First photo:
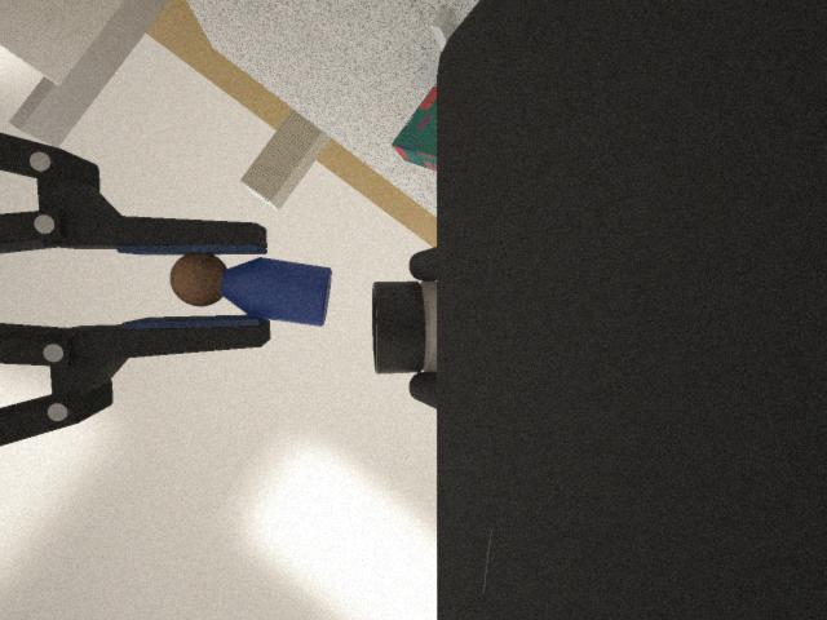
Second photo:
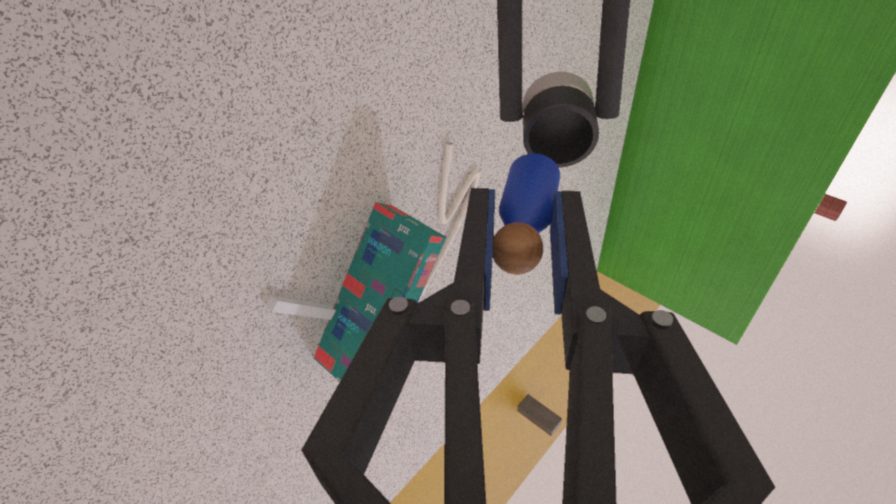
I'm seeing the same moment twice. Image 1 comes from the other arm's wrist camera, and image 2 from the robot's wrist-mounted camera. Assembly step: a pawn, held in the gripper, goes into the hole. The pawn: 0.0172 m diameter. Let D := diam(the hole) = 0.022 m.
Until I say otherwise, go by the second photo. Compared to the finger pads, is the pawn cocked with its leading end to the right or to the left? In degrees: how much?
Right, 9 degrees
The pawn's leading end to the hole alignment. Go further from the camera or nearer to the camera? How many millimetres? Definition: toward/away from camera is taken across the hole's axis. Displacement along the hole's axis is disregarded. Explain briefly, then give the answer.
The second photo: leading end at (534, 173), hole at (560, 138)
The first photo: leading end at (327, 297), hole at (374, 327)
Let g be the gap along the axis, d the offset away from the second photo's camera, and s the offset to the right in the second photo
s ≈ -9.3 mm
In the second photo it looks 10.4 mm out along the axis: 0.56 g + 0.83 d + 0.04 s = 10.4
In the first photo it looks 13.2 mm out along the axis: 1.0 g + 0.05 d = 13.2
Solving: g = 13.0 mm, d = 4.2 mm
Answer: Nearer, 4.2 mm
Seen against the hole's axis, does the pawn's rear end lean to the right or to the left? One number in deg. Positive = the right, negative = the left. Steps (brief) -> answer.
Leading end at (534, 173)
30 mm back along its center line: (520, 235)
If it were straight, that would be at (536, 235)
The difference has a component of 16.9 px to the left
At about 3.37 px/mm, that's 16.9 / 3.37 = 5.0 mm
Its rear end leans asin(5.0 / 30) = 10° that way, so its leading end points to the right
Answer: -10
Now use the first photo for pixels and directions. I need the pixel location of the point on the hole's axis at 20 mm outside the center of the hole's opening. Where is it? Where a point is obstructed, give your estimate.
(301, 330)
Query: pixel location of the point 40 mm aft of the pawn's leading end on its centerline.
(183, 276)
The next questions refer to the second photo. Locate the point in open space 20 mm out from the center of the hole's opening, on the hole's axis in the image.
(563, 173)
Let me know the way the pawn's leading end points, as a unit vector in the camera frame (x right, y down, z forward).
[0.26, -0.72, 0.64]
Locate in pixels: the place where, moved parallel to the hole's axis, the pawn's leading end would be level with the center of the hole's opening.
(534, 150)
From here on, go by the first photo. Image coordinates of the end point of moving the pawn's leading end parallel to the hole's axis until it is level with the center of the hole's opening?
(372, 296)
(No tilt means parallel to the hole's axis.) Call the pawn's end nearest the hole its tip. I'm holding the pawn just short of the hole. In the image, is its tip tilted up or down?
Down
